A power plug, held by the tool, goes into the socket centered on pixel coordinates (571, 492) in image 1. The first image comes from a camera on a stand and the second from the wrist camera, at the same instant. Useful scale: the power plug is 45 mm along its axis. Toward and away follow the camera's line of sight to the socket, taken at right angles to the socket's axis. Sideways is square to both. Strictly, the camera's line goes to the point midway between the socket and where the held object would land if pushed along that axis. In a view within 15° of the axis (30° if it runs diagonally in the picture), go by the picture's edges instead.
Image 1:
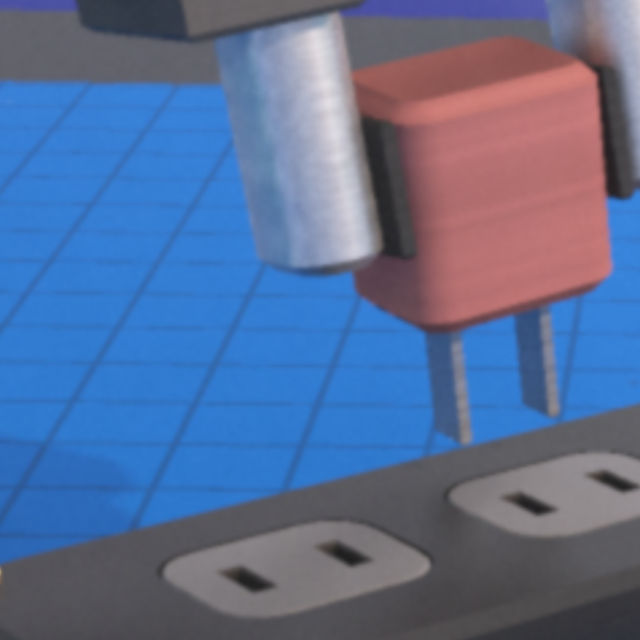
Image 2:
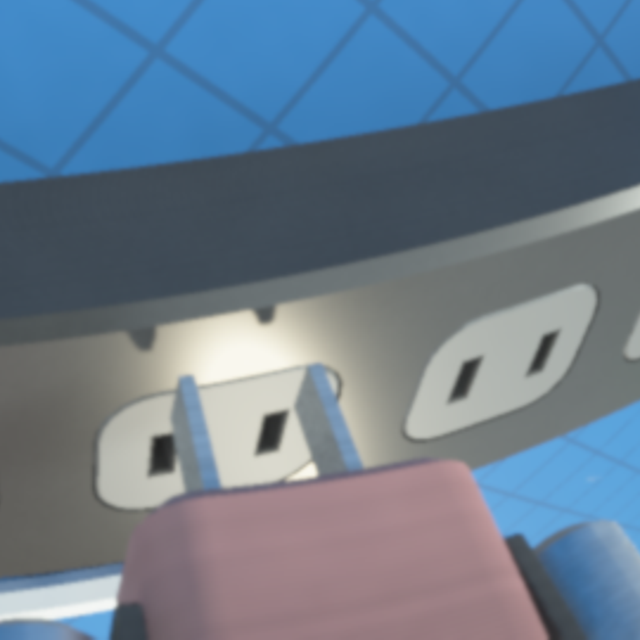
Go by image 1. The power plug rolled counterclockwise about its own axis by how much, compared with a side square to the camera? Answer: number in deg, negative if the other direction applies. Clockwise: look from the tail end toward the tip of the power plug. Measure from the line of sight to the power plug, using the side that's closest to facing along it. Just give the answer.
30

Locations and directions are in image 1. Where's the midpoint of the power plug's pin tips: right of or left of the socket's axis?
Left

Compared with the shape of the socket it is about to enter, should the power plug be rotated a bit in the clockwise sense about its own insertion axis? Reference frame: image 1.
No

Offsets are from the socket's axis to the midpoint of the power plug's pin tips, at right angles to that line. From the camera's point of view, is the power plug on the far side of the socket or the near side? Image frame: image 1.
The far side

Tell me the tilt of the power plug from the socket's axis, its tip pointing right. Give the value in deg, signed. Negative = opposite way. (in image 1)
4

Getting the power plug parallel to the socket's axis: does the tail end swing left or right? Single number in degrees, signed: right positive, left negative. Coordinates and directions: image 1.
4

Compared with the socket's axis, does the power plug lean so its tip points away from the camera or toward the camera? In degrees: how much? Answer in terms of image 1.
Away, 3°

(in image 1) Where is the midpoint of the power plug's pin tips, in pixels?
(497, 424)

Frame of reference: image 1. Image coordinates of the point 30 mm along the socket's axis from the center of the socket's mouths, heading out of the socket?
(567, 250)

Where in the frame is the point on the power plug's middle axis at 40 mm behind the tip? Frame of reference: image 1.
(466, 108)

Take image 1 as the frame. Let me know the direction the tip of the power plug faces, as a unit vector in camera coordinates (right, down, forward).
[0.04, 0.88, 0.48]

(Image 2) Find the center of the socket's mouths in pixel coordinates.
(218, 444)

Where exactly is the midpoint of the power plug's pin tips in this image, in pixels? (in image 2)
(245, 388)

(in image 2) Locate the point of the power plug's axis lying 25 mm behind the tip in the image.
(309, 612)

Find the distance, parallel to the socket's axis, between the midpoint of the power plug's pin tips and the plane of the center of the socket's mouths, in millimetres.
5 mm

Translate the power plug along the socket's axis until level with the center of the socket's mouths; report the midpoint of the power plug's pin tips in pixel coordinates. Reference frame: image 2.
(231, 357)

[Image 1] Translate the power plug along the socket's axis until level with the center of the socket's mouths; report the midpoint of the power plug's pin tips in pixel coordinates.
(498, 459)

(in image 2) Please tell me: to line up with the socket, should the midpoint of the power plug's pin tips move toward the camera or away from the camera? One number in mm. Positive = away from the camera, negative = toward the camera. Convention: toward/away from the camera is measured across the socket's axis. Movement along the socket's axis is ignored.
14

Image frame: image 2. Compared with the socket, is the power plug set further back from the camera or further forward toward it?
Further forward
